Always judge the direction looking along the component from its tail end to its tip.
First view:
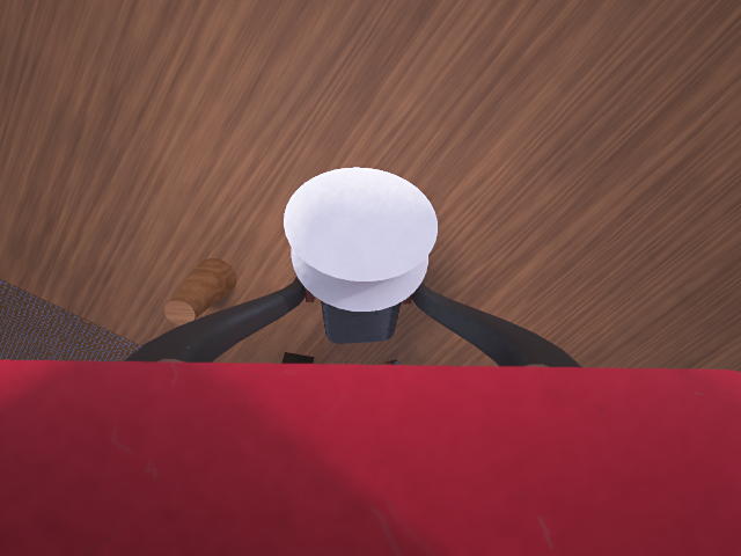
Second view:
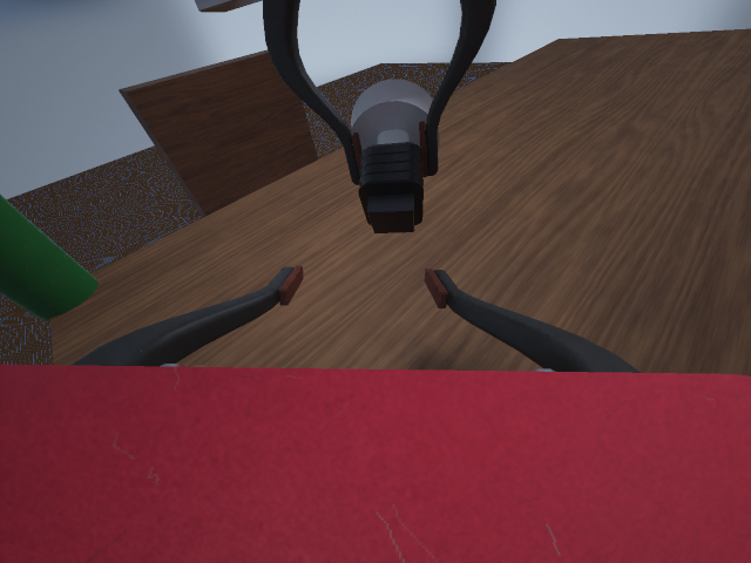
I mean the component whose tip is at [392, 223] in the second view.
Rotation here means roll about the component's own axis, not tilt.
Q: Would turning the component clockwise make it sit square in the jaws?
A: yes
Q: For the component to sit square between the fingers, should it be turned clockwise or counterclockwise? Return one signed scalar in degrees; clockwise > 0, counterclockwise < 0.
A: 5
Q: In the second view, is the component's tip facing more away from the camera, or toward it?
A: toward
